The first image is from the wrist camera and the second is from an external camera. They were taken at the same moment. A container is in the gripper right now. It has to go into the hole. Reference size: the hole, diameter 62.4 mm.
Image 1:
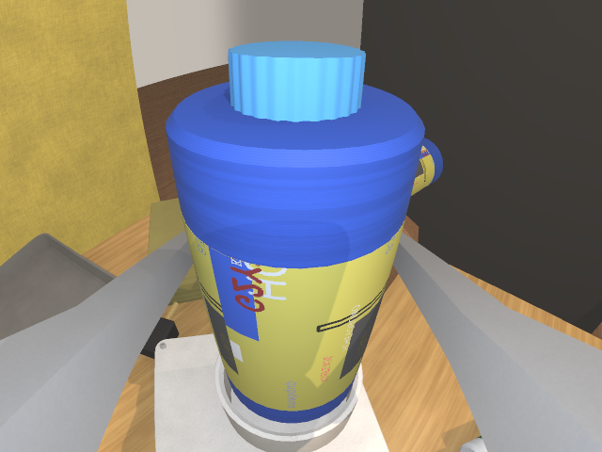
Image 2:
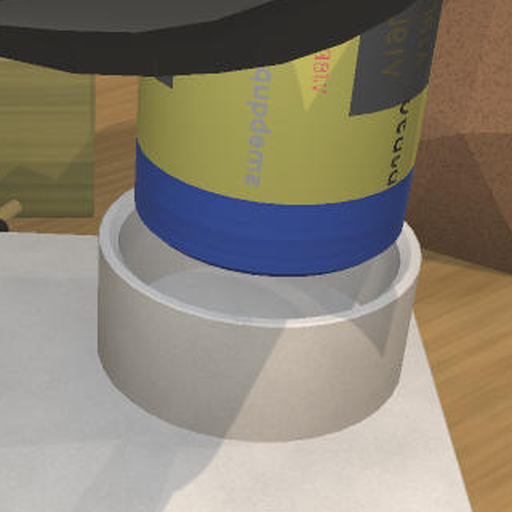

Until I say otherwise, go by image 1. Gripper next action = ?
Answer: It's lined up and straight, so guide it straight in.
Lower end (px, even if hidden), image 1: (291, 365)
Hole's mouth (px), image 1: (288, 370)
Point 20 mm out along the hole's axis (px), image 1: (288, 349)
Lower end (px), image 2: (267, 211)
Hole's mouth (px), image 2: (259, 235)
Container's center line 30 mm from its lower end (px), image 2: (281, 81)
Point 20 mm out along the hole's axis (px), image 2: (267, 153)
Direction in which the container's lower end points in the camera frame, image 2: [-0.04, 0.84, 0.54]
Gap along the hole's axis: 6.8 mm
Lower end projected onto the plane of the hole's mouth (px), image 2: (265, 238)
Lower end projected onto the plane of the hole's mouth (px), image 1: (291, 371)
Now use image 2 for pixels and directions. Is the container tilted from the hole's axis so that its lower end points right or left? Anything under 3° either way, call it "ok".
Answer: ok
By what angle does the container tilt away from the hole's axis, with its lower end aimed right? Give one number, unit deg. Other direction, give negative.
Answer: -0.3
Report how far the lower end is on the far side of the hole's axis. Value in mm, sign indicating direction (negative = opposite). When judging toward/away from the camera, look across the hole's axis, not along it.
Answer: -1.1
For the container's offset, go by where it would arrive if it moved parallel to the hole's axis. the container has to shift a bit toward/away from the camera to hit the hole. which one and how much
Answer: away, 1.1 mm
